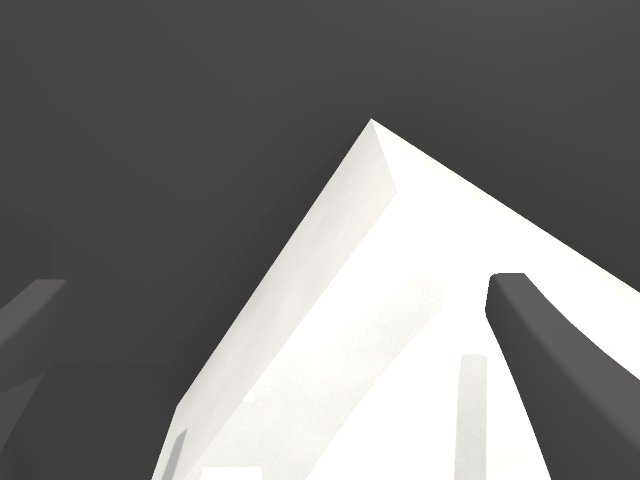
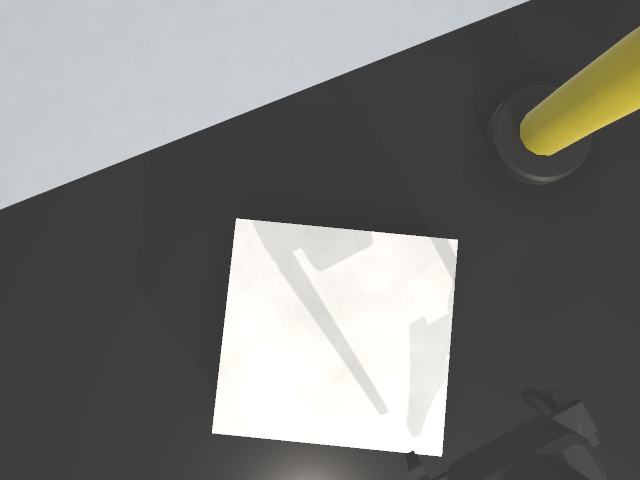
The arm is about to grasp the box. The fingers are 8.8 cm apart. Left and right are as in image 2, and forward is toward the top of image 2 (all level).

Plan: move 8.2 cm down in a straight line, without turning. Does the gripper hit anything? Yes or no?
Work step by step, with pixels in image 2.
Path of the gripper's tip: [470, 427] to [443, 402]
Height above the table: 9.3 cm to 1.1 cm
After 1.9 cm, a finger hits the box at [408, 443].
Answer: Yes
